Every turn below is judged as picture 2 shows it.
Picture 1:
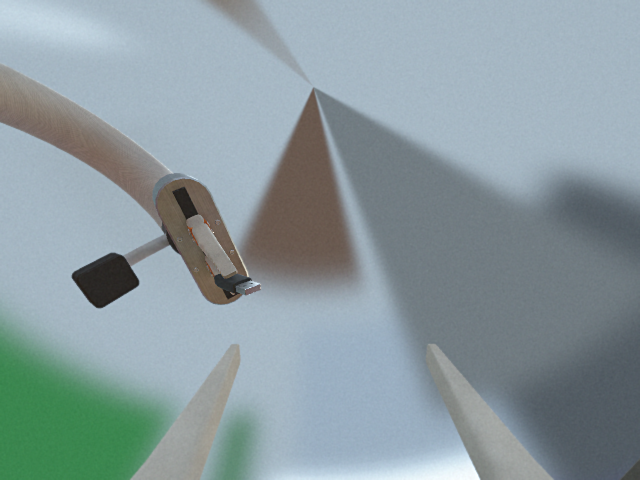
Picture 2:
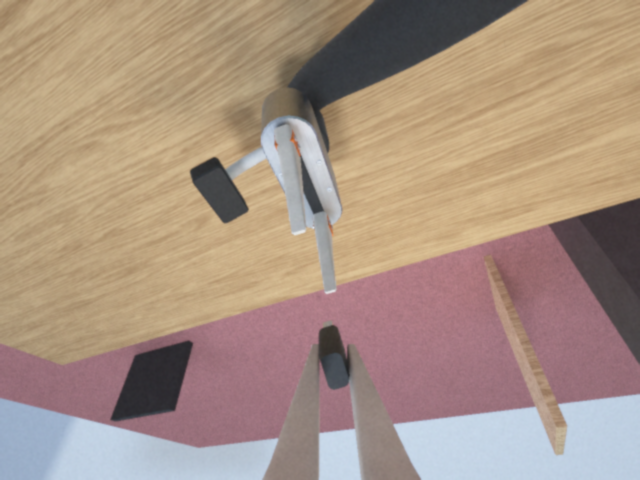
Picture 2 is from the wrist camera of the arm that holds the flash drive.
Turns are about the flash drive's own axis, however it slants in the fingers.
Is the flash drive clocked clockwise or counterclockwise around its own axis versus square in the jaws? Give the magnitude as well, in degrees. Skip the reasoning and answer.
counterclockwise, 17°
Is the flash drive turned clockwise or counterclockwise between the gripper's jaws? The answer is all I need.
counterclockwise
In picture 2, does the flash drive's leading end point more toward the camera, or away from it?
away
